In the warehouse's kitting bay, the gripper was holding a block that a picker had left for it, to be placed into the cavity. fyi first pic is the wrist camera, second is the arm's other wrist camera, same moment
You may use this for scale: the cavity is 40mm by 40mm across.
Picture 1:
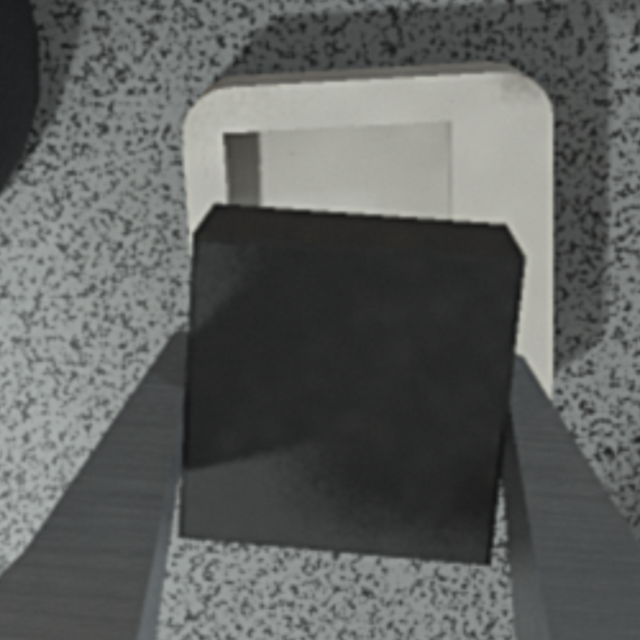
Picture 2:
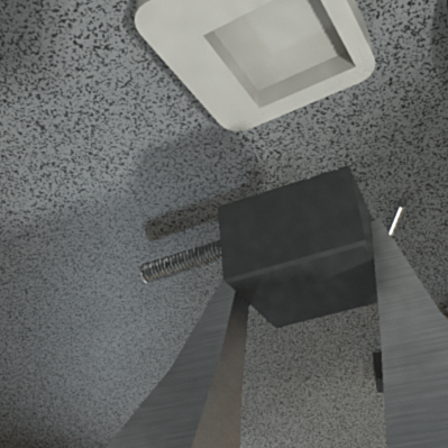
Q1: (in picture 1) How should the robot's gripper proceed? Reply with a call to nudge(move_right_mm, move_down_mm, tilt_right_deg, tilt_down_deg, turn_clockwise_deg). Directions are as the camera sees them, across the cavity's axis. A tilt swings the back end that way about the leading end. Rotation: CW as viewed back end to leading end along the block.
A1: nudge(0.0, 1.0, 2, 3, -7)
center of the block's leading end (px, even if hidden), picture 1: [347, 351]
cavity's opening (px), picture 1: [340, 238]
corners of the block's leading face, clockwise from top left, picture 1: [221, 208], [498, 228], [470, 489], [206, 466]
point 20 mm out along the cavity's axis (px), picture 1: [342, 265]
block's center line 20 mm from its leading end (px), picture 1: [345, 396]
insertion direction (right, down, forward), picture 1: [0.06, -0.29, 0.95]
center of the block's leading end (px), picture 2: [302, 217]
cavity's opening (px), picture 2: [282, 51]
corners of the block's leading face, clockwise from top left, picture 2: [221, 205], [345, 166], [374, 228], [267, 259]
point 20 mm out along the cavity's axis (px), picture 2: [286, 92]
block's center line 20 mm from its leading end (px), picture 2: [312, 279]
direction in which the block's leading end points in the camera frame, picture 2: [-0.11, -0.85, 0.52]
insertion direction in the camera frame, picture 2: [-0.06, -0.84, 0.54]
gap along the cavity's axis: 70.2 mm
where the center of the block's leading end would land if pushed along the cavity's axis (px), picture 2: [283, 53]
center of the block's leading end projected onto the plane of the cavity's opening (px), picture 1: [341, 232]
